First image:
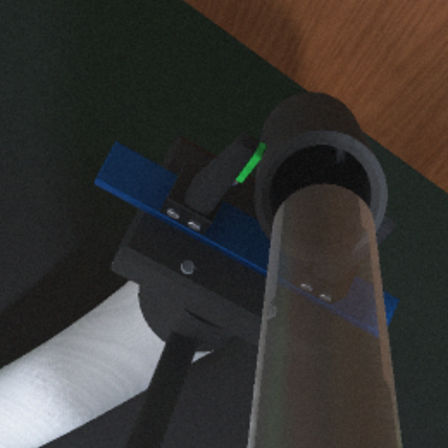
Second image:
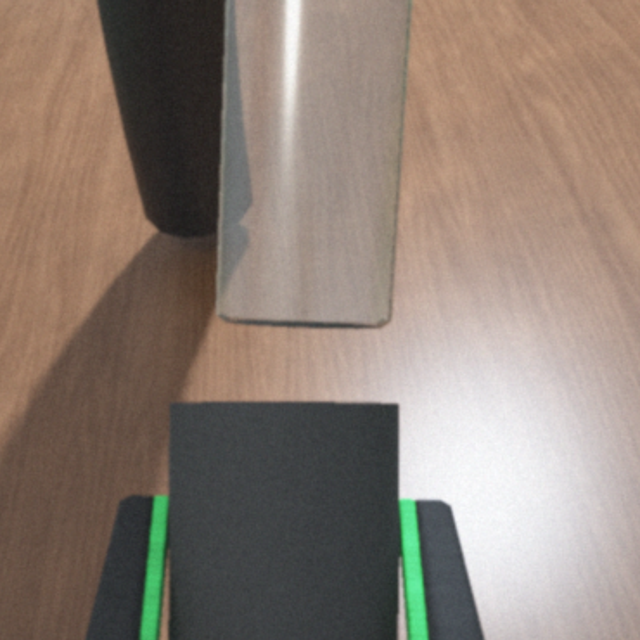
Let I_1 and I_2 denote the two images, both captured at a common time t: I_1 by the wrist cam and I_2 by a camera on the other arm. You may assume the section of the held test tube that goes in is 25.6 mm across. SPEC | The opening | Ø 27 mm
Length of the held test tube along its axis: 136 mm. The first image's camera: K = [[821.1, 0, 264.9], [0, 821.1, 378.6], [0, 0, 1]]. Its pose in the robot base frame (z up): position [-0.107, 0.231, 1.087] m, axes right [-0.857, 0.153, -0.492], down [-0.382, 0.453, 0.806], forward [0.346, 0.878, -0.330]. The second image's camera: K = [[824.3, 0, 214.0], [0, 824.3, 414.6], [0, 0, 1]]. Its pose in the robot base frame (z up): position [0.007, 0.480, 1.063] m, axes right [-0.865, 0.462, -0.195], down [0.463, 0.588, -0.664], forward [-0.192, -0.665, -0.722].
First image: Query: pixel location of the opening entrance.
[320, 198]
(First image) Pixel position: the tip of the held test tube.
[323, 230]
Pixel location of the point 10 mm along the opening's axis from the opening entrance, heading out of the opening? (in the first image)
[322, 208]
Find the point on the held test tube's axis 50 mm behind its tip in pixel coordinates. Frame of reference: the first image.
[323, 337]
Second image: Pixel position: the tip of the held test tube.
[302, 324]
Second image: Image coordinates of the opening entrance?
[283, 403]
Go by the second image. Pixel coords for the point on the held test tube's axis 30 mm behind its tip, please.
[312, 111]
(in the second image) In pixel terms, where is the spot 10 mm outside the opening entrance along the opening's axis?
[283, 338]
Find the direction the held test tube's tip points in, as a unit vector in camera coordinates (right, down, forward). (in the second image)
[-0.03, 0.99, 0.15]
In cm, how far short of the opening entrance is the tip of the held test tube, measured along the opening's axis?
1.16 cm
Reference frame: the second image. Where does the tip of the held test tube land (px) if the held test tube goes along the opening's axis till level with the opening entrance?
[302, 403]
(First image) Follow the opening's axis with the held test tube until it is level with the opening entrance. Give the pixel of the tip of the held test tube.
[321, 218]
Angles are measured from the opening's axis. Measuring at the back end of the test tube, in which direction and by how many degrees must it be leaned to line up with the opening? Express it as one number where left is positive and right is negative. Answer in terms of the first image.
-2°
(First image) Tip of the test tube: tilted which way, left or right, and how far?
2° to the right
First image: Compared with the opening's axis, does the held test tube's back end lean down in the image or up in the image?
down
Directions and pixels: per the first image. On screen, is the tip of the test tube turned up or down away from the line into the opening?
up
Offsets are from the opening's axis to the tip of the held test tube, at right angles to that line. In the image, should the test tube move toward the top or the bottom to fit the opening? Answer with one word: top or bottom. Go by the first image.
top
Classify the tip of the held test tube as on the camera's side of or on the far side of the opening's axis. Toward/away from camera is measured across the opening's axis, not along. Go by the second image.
camera's side
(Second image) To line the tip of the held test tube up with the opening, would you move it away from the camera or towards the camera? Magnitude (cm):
away, 0.44 cm
